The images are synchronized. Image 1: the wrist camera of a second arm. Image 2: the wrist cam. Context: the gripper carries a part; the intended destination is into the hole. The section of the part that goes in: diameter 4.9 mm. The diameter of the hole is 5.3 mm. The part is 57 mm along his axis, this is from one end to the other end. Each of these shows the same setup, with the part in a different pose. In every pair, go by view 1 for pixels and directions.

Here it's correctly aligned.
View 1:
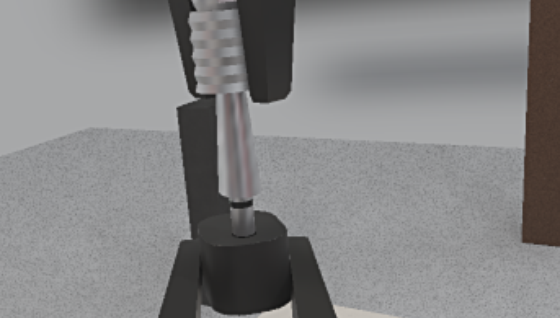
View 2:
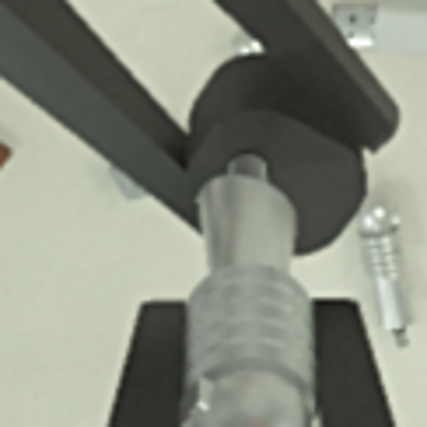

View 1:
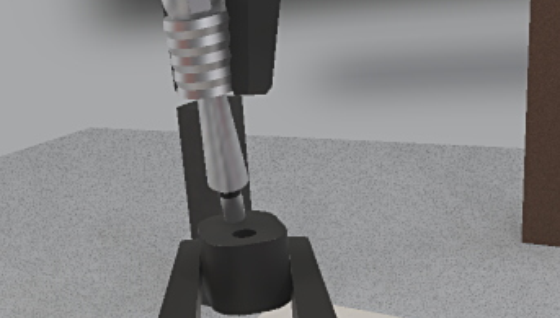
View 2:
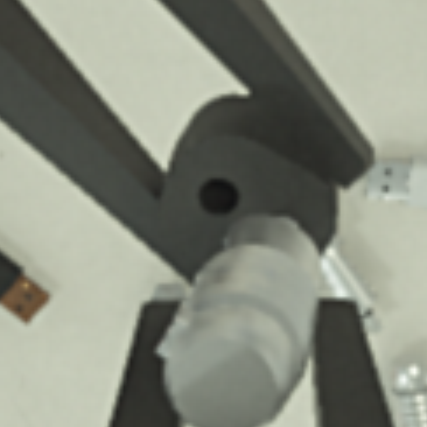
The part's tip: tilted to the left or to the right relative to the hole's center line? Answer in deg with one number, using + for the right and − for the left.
5
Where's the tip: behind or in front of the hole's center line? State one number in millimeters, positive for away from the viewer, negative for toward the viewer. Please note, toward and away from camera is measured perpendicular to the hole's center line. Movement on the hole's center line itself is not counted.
9.3
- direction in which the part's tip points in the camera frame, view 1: [0.17, 0.88, 0.44]
